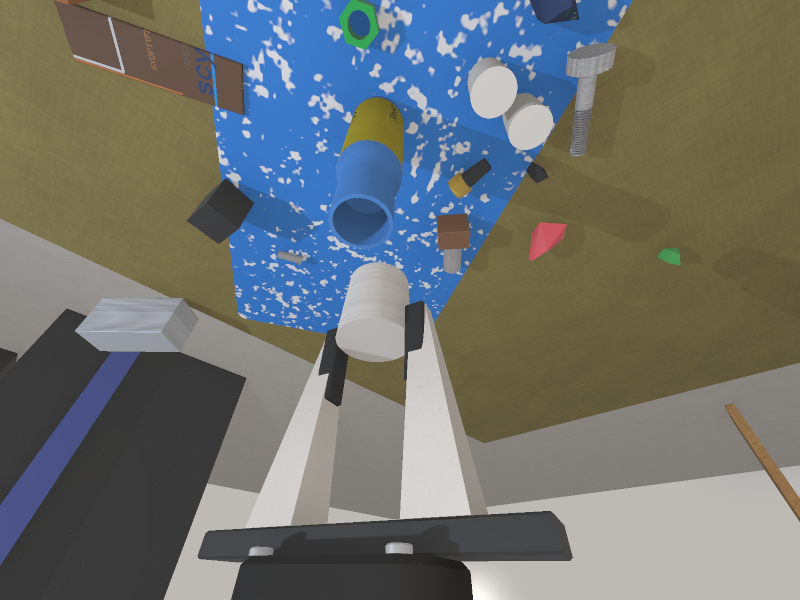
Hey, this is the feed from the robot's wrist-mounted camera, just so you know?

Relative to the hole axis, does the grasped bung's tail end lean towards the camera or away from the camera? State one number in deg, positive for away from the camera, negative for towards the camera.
0.0
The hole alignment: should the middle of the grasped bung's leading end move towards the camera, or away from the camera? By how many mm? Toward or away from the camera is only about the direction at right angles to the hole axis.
Towards, 3.9 mm
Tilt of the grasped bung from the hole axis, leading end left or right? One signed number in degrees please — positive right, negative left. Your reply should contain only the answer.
0.0
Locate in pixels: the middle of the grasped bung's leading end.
(379, 284)
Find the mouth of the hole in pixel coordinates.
(360, 223)
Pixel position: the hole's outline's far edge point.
(358, 245)
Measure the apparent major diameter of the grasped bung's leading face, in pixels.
58 px
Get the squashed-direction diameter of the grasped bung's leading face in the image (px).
40 px
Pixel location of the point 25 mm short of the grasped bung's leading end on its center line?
(374, 335)
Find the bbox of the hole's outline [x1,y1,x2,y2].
[332, 198, 389, 245]
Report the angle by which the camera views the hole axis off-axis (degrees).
35.6°
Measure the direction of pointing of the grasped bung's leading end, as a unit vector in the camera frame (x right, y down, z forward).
[0.02, -0.74, 0.67]
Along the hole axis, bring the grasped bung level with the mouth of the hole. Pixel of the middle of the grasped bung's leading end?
(383, 234)
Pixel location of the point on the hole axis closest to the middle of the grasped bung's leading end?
(352, 273)
